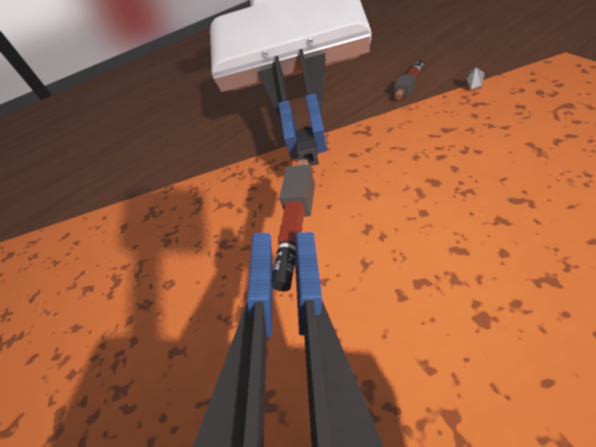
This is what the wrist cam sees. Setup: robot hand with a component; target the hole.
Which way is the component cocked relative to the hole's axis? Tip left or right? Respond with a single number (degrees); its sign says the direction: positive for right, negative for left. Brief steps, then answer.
Tip at [303, 163]
50 mm back along its center line: [289, 236]
If it were straight, that would be at [310, 222]
The difference has a component of 23.1 px left
At about 2.37 px/mm, that's 23.1 / 2.37 = 9.7 mm
Its rear end leans asin(9.7 / 50) = 11° that way, so its tip points right
Answer: 11

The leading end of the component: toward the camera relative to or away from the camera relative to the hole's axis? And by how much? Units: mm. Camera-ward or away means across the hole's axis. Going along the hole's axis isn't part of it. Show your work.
Tip at [303, 163], hole at [308, 158]
Gap along the axis ≈ 23.5 mm
Pushed straight in, it lands at [301, 143]
Its miss has a component of 15.7 px toward the camera
Scale that way ≈ 1.51 px/mm
Offset = 15.7 / 1.51 = 10.4 mm
Answer: toward, 10.4 mm

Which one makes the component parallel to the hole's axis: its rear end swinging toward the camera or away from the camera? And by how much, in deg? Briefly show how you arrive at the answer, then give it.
Tip at [303, 163]
50 mm back along its center line: [289, 236]
If it were straight, that would be at [310, 222]
The difference has a component of 13.7 px away from the camera
At about 1.79 px/mm, that's 13.7 / 1.79 = 7.7 mm
Its rear end leans asin(7.7 / 50) = 9° that way, so its tip points toward the camera
Answer: toward, 9 deg

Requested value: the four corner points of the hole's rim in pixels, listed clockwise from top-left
[302, 155], [312, 153], [314, 161], [304, 164]

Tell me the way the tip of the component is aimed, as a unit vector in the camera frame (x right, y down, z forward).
[0.13, -0.77, 0.63]

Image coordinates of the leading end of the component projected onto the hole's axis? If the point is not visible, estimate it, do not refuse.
[311, 178]

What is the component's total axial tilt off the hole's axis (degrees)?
14 deg
